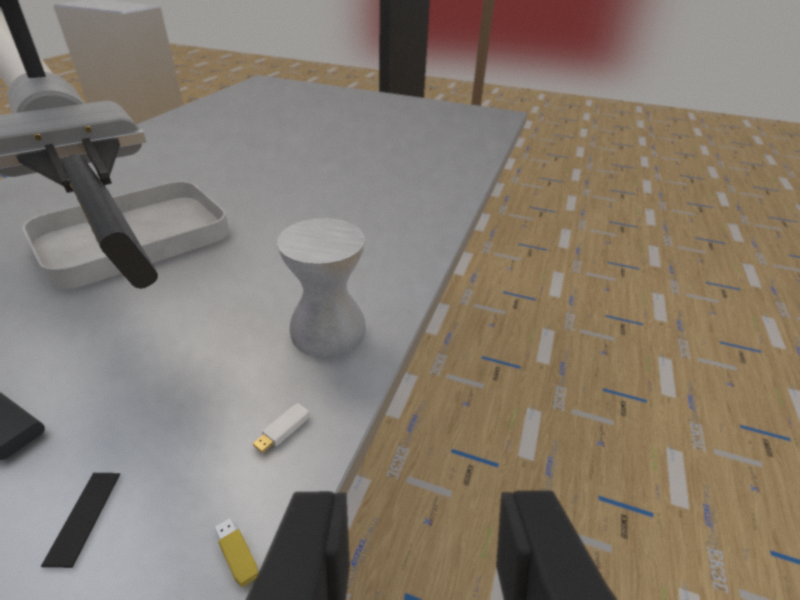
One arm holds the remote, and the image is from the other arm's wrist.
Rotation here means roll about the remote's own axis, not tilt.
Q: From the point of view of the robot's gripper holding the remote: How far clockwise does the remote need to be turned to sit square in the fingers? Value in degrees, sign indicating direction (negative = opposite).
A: -17
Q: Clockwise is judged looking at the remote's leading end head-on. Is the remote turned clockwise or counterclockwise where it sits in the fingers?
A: Counterclockwise
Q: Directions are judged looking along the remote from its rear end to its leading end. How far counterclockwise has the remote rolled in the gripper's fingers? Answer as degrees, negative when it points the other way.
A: -17
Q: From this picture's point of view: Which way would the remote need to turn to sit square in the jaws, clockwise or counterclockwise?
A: Clockwise
